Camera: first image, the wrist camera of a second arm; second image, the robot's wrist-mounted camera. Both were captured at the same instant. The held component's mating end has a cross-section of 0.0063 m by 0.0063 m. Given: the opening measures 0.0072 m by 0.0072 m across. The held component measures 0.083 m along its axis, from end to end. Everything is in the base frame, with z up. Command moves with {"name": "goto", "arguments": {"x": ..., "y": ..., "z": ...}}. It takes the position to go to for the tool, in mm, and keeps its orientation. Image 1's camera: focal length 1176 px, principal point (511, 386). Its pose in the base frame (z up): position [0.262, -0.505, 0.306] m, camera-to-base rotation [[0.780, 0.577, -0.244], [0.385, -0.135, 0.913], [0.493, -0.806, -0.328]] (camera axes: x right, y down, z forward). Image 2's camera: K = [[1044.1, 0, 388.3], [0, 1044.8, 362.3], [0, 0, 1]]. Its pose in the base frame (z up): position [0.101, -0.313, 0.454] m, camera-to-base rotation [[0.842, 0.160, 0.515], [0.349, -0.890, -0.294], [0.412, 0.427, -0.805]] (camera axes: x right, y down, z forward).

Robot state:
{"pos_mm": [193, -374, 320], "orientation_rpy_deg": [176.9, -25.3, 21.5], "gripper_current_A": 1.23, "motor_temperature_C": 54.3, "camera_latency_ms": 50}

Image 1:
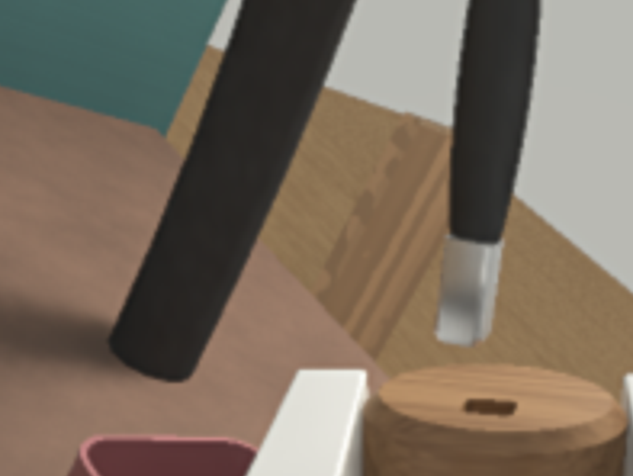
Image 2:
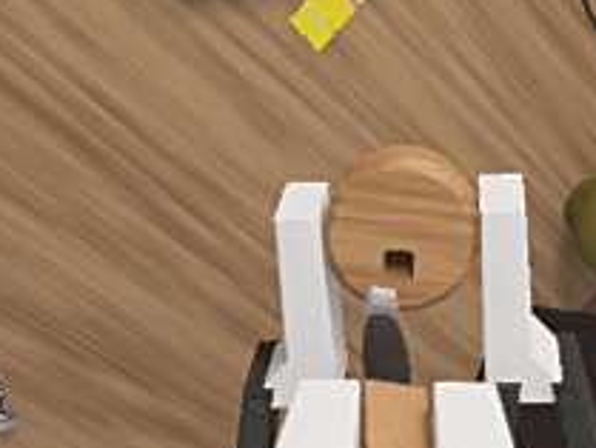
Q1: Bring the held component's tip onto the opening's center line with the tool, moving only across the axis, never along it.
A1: {"name": "goto", "arguments": {"x": 194, "y": -368, "z": 321}}
